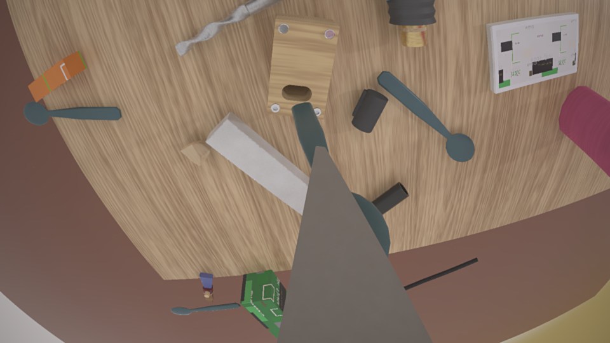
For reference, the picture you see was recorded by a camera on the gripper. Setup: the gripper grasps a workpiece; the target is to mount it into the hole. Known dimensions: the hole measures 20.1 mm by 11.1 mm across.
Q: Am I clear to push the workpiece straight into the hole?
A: No. Tilt the workpiece's back end 5° left and 4° farther from the camera, pivoting on its leading end. Turn it 21° clockwise, as seen from its back end. Shift the workpiece 5 mm closer to the camera. Then push it straight in.
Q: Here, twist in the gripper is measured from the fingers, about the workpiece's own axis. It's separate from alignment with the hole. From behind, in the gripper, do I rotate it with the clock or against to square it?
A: with
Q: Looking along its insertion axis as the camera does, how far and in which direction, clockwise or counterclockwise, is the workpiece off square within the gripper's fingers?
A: It's 20° counterclockwise off square in the fingers.
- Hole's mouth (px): (296, 93)
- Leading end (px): (300, 105)
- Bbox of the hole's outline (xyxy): [281, 84, 311, 101]
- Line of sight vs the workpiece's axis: 21°
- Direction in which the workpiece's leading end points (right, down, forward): [-0.13, -0.53, 0.84]
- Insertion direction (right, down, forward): [-0.04, -0.59, 0.80]
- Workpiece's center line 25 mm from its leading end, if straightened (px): (302, 122)
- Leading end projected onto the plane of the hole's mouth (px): (300, 100)
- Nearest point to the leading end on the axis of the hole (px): (296, 97)
